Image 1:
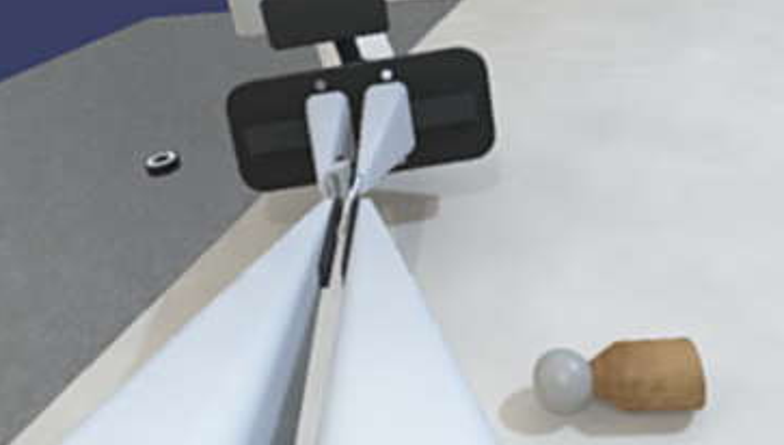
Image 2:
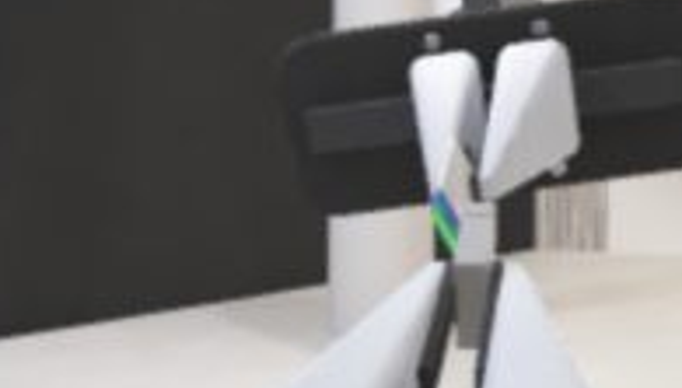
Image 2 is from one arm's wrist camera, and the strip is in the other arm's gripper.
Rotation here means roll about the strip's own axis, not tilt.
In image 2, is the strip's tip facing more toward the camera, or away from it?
toward
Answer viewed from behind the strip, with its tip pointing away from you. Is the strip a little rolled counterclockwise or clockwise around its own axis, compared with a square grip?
clockwise
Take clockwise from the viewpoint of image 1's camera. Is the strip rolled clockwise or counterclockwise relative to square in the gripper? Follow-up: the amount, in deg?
clockwise, 19 degrees
